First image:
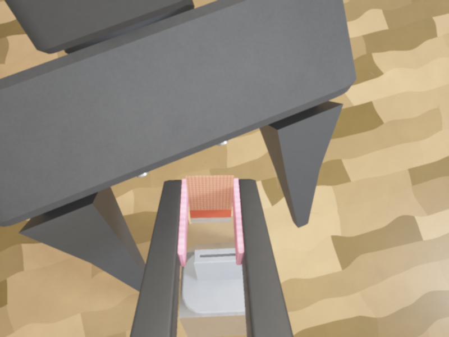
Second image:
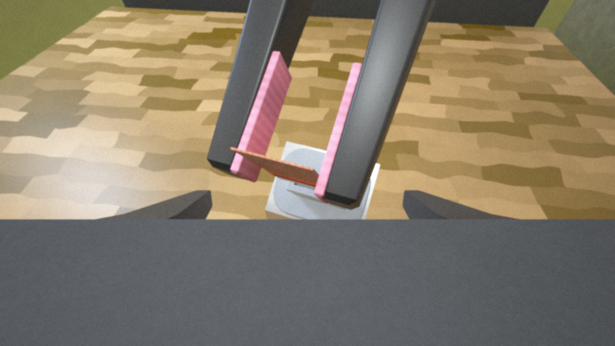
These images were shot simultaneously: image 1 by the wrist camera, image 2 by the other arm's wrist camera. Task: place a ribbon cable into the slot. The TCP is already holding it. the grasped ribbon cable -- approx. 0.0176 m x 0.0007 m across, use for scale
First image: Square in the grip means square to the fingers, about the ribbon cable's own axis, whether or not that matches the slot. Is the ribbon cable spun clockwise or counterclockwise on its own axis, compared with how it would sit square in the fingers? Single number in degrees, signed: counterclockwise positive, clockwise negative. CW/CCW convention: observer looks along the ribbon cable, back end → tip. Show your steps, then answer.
Across its tip, its midline runs from [191, 222] to [230, 221]
Square in the fingers, that would run from [191, 222] to [230, 221]
So it's rolled about 0°
Answer: 0

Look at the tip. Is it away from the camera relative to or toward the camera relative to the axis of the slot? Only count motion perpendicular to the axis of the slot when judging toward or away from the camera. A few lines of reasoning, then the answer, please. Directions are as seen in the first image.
Tip at [210, 221], slot at [217, 254]
Gap along the axis ≈ 28.6 mm
Pushed straight in, it lands at [214, 251]
Its miss has a component of 4.0 px away from the camera
Scale that way ≈ 1.83 px/mm
Offset = 4.0 / 1.83 = 2.2 mm
Answer: Away

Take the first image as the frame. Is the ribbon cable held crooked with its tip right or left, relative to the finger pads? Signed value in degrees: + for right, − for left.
0

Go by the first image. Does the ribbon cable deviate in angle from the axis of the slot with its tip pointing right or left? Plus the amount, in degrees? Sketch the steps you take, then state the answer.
Tip at [210, 221]
30 mm back along its center line: [210, 179]
If it were straight, that would be at [206, 179]
The difference has a component of 3.9 px right
At about 2.72 px/mm, that's 3.9 / 2.72 = 1.4 mm
Its back end leans asin(1.4 / 30) = 3° that way, so its tip points left
Answer: Left, 3°
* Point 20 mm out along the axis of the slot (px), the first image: [216, 235]
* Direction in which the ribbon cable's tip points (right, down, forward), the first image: [-0.02, 0.65, 0.76]
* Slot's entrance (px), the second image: [316, 189]
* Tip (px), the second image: [306, 184]
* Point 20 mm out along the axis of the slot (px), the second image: [307, 181]
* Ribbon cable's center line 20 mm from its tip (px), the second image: [287, 171]
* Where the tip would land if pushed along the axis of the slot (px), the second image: [319, 195]

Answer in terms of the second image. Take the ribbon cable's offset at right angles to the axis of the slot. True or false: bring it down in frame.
False

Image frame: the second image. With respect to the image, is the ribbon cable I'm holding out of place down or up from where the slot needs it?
down

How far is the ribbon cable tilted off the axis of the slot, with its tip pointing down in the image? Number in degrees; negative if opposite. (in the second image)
1

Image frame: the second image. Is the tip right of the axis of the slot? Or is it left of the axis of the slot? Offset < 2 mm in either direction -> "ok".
ok
